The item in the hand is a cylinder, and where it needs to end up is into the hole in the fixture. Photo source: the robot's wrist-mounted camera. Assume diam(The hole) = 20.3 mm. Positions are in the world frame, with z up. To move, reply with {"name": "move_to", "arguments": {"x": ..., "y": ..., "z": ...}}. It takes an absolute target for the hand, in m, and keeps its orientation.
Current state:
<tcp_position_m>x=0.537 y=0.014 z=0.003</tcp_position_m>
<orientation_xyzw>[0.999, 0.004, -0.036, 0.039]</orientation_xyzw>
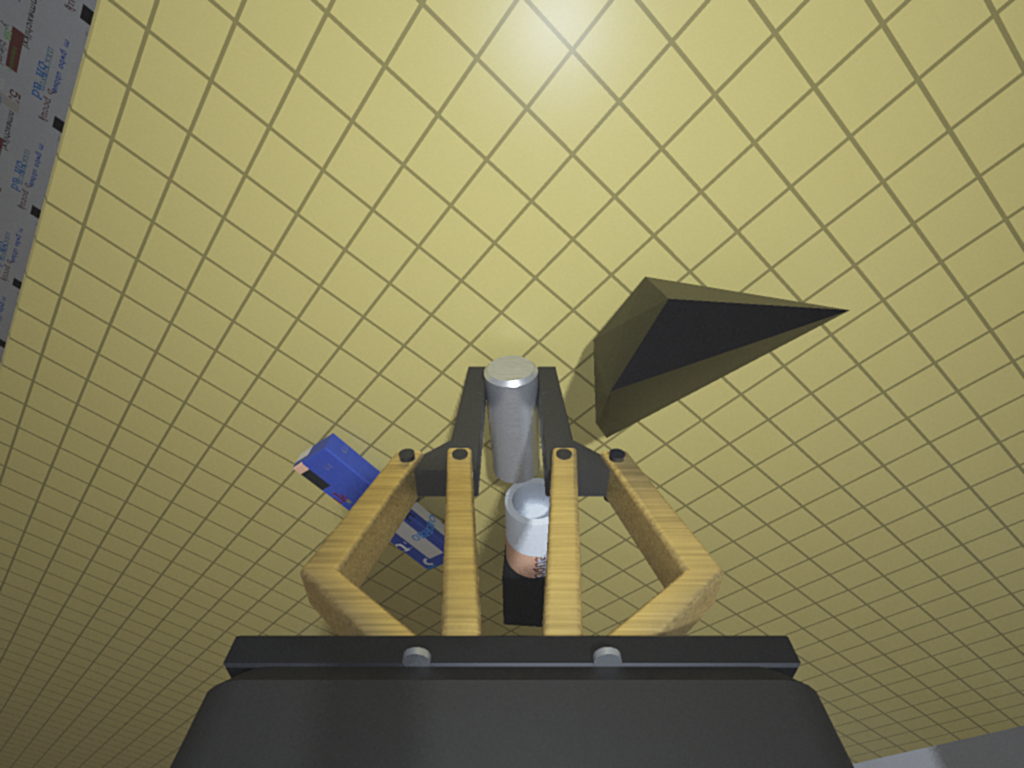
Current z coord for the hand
0.003
